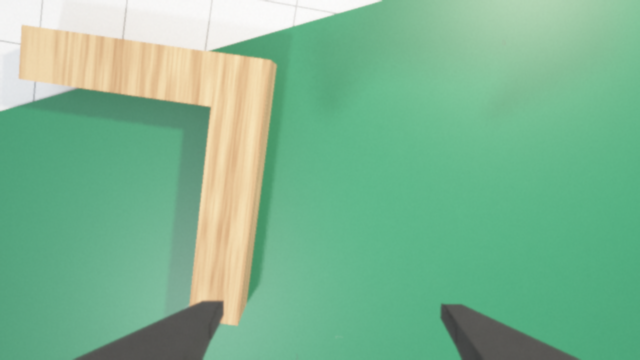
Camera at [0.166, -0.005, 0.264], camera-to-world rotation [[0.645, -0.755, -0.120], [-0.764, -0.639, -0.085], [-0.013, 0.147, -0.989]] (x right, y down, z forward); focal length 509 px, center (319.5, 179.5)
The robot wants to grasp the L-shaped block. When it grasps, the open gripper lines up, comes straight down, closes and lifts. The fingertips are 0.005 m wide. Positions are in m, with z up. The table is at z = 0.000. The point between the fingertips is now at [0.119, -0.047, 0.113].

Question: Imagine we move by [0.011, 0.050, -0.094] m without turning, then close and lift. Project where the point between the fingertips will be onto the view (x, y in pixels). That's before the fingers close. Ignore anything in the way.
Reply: [266, 150]

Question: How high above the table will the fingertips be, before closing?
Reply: 0.019 m

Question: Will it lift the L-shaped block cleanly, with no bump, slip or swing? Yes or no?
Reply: Yes

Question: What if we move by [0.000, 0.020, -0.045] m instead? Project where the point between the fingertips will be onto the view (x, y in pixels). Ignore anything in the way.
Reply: [291, 232]

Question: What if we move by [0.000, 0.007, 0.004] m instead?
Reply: [313, 300]
